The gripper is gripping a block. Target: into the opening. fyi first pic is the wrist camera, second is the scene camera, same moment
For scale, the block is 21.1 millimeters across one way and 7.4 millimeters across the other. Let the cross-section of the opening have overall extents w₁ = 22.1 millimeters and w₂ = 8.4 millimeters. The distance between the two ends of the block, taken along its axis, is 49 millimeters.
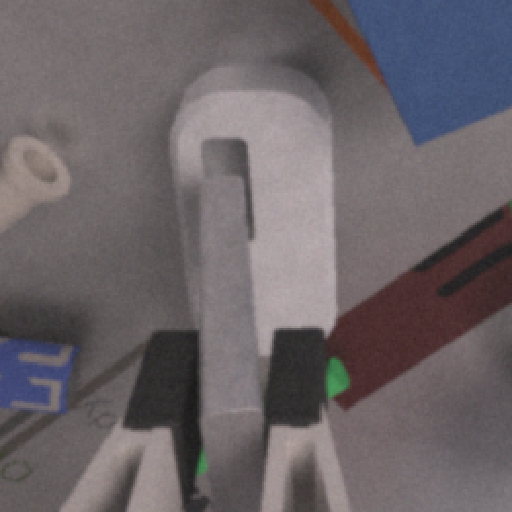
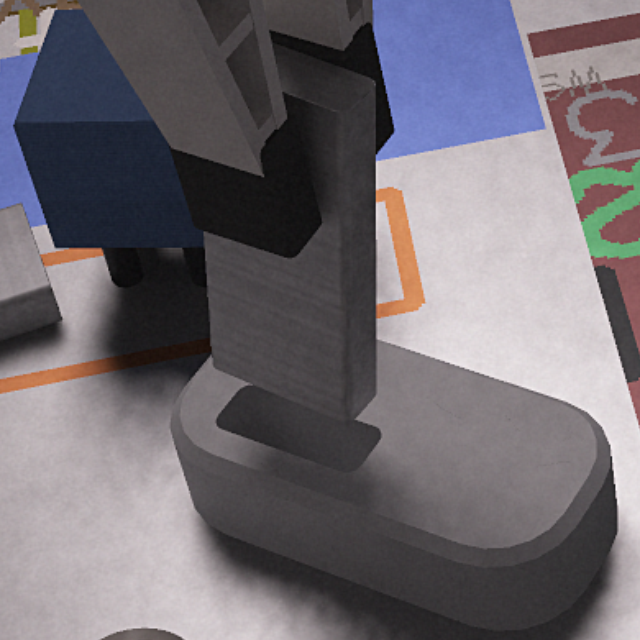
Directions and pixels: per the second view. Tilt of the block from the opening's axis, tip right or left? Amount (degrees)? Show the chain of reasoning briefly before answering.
Tip at (294, 378)
30 mm back along its center line: (287, 197)
If it were straight, that would be at (251, 208)
The difference has a component of 38.6 px right
At about 8.51 px/mm, that's 38.6 / 8.51 = 4.5 mm
Its tail end leans asin(4.5 / 30) = 9° that way, so its tip points left
Final answer: left, 9 deg
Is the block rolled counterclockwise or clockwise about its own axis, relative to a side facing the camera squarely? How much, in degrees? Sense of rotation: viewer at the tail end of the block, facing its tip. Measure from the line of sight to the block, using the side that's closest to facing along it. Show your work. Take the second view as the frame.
Across its tip, its midline runs from (224, 349) to (365, 408)
Square to the camera, that would run from (210, 381) to (377, 375)
So it's rolled about 34° clockwise
Final answer: clockwise, 34 deg
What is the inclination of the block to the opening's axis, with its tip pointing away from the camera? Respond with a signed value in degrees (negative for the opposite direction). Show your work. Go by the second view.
If it were straight, the block would be seen about 44° from end-on
It's seen about 46° from end-on
Its tail end leans 46 - 44 = 2° away from the camera, so its tip points towards the camera
Final answer: -2
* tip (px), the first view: (225, 227)
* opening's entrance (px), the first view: (228, 192)
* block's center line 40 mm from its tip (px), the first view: (235, 409)
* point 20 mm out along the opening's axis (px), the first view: (216, 254)
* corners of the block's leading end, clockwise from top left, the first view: (196, 178), (242, 174), (251, 271), (209, 275)
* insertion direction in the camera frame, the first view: [-0.06, -0.47, 0.88]
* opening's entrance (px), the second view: (298, 427)
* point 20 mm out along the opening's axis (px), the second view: (270, 322)
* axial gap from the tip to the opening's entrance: 9.8 mm
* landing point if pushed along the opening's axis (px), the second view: (307, 429)
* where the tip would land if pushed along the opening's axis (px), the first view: (230, 198)
